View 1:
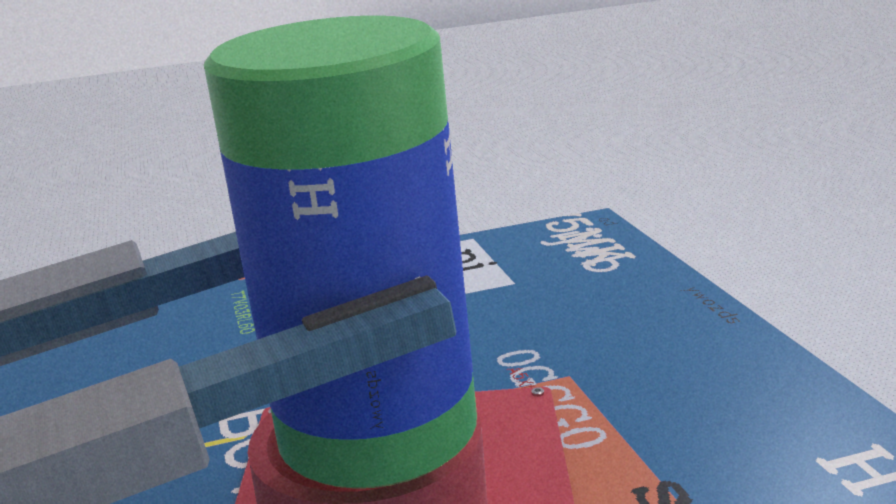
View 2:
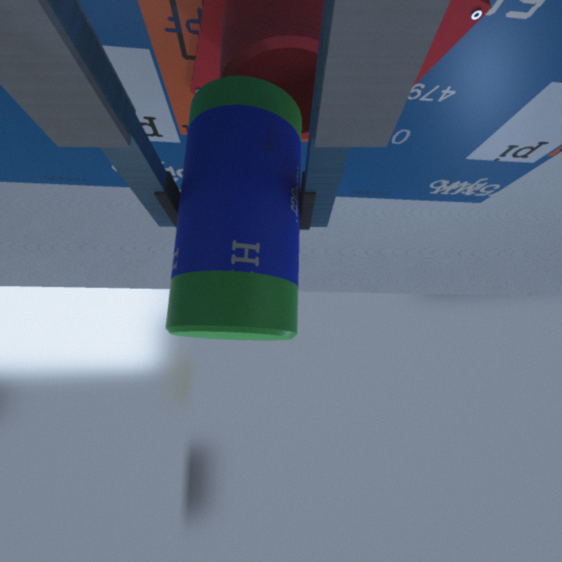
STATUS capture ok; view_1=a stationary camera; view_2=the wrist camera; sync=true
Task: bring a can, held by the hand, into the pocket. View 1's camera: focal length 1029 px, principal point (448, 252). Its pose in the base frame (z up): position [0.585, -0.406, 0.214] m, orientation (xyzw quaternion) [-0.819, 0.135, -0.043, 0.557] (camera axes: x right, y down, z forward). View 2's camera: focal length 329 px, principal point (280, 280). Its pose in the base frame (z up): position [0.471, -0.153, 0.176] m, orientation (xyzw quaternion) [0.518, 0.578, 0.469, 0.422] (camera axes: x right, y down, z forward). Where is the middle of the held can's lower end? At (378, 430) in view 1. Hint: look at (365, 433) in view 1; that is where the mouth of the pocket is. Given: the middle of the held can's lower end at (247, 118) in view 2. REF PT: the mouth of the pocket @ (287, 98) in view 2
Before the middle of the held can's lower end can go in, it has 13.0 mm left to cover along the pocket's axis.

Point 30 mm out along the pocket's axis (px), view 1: (354, 346)
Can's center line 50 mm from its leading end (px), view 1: (355, 272)
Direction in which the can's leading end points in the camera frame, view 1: [0.09, 0.91, 0.41]
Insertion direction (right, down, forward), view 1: [0.08, 0.92, 0.38]
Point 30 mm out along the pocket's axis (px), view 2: (287, 149)
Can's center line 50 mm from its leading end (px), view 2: (241, 207)
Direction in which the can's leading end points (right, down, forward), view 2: [0.03, -0.97, 0.23]
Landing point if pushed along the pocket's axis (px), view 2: (247, 96)
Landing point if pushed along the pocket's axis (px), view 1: (382, 469)
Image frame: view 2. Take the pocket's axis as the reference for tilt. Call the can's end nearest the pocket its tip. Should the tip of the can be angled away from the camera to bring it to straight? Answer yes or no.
no
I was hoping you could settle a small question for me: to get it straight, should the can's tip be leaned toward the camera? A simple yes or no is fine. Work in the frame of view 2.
Yes
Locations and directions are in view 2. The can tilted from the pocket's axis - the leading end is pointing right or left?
Right
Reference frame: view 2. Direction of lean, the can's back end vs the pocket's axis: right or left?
Left
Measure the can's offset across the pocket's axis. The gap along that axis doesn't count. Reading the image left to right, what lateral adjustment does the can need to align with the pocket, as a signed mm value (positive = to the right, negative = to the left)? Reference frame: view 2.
+21 mm
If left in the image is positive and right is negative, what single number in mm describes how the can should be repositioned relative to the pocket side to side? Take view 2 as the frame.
-21 mm
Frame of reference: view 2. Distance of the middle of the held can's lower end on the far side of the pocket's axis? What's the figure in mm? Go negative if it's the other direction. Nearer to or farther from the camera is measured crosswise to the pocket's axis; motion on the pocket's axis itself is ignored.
0
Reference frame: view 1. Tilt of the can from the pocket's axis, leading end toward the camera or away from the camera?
Away
